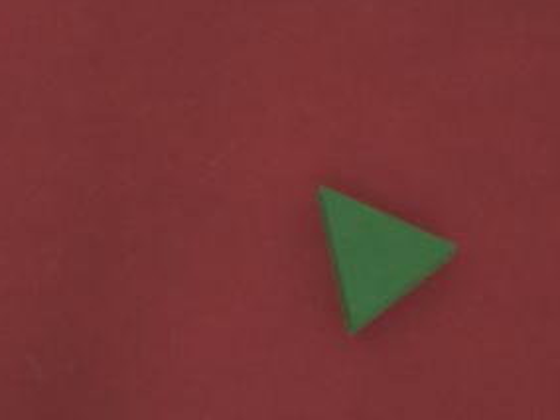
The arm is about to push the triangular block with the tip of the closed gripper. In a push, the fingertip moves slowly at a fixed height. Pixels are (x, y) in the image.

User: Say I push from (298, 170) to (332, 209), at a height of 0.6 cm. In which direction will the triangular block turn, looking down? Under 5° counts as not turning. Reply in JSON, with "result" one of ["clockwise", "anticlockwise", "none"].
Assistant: {"result": "none"}
